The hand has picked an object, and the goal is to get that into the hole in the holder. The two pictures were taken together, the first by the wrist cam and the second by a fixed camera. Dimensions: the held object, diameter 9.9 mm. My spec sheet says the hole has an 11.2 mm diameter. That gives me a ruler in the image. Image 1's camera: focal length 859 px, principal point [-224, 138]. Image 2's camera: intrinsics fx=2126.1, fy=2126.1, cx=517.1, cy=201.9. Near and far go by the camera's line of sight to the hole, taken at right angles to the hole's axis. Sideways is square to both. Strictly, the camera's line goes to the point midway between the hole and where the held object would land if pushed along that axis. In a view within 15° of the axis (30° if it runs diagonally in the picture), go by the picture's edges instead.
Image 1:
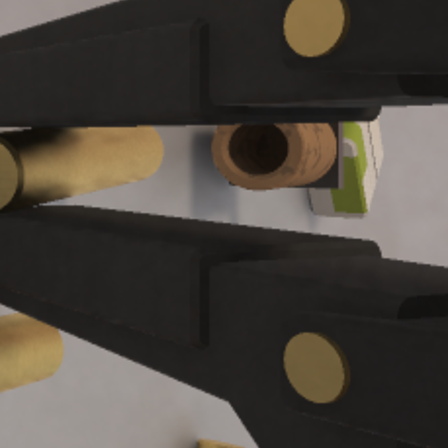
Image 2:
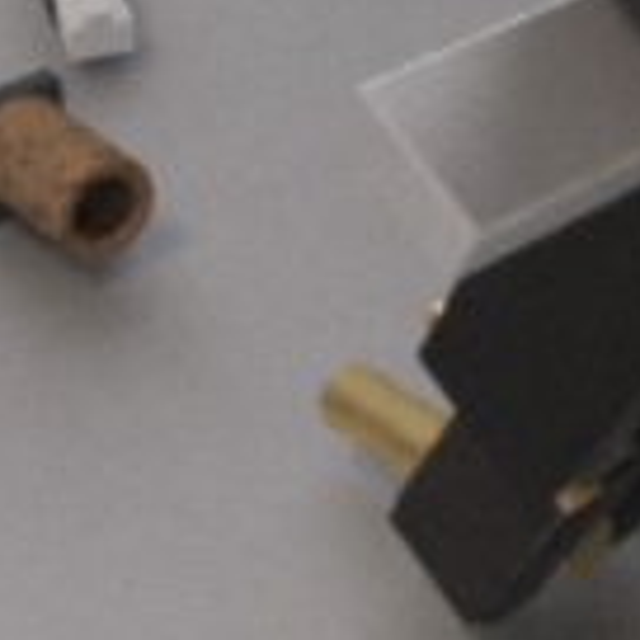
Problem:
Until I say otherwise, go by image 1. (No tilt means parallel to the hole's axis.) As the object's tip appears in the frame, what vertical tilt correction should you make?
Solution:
Tip tilted down
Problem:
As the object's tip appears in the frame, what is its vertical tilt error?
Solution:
Tip tilted up
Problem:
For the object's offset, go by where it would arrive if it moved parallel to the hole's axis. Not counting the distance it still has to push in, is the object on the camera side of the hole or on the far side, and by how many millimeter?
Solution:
On the far side, 1.7 mm.
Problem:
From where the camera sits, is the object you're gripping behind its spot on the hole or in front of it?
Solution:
Behind
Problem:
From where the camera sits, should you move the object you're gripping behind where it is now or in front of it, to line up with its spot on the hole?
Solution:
In front
